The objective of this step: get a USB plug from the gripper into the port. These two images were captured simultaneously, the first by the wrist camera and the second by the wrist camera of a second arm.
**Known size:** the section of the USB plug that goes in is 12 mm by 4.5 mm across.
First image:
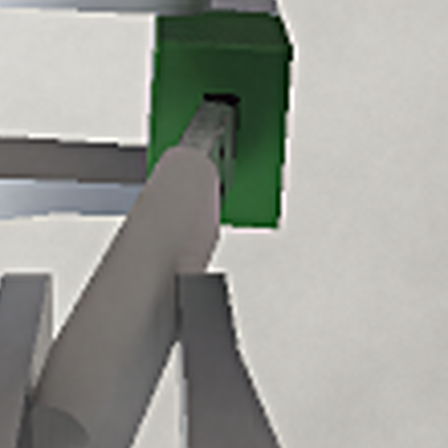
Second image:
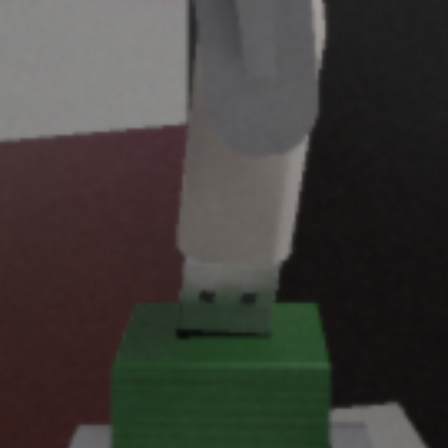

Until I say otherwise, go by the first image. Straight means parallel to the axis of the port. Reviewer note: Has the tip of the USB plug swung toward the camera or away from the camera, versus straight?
The tip has swung 3.0° toward the camera.
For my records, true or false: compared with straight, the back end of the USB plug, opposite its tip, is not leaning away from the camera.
False
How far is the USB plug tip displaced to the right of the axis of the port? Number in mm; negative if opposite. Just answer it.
0
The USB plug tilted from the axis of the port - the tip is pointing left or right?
right
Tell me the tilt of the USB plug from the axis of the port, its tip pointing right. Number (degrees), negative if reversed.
21.0
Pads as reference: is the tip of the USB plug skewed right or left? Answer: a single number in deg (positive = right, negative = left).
20.6
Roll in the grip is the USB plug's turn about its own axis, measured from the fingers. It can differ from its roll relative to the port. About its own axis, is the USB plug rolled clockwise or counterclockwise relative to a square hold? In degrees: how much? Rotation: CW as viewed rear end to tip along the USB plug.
1.1 degrees counterclockwise
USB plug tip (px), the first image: (217, 142)
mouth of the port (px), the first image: (218, 137)
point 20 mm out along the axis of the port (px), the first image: (230, 225)
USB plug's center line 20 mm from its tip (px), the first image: (168, 241)
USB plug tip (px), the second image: (223, 320)
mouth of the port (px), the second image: (223, 329)
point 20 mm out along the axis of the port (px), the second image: (223, 179)
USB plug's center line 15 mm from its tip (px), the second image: (235, 225)
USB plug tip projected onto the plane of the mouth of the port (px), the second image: (223, 330)
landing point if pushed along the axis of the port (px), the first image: (217, 137)
